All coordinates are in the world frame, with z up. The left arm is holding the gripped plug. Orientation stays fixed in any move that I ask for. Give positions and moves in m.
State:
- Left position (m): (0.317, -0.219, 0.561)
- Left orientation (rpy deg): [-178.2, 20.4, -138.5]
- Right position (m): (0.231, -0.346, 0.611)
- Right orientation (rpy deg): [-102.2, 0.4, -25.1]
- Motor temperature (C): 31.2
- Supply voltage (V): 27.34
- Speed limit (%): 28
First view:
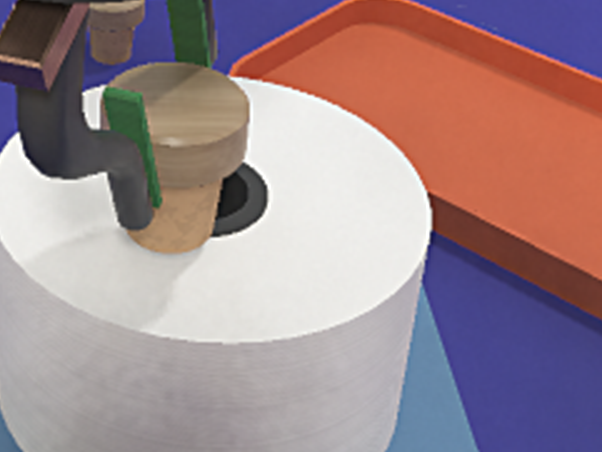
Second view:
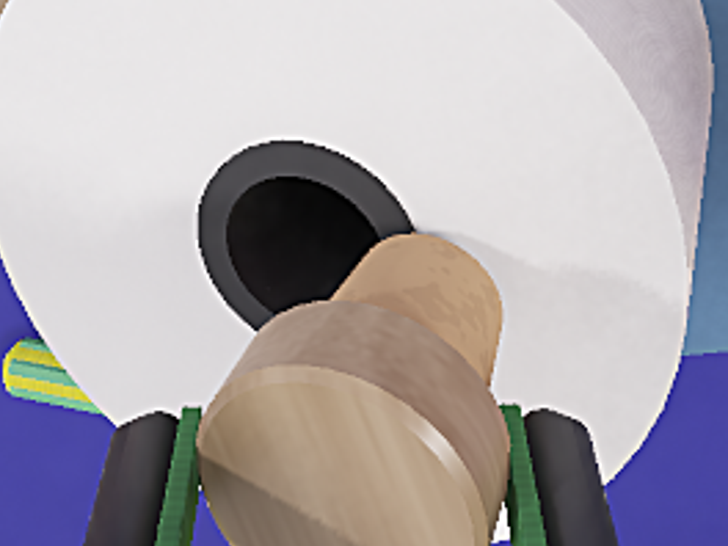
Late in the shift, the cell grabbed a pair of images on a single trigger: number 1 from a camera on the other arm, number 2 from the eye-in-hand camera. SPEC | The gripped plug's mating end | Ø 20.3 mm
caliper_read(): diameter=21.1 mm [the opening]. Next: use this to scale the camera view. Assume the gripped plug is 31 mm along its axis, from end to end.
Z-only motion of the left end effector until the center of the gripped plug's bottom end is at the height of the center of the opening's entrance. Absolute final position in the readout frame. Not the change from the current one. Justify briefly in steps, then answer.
Now at (0.317, -0.219, 0.561)
Move by (0.000, 0.000, -0.002)
x: 0.317 + 0.000 = 0.317
y: -0.219 + 0.000 = -0.219
z: 0.561 - 0.002 = 0.559
So: (0.317, -0.219, 0.559)
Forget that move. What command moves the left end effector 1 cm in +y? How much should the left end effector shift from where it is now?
(0.000, 0.010, 0.000)
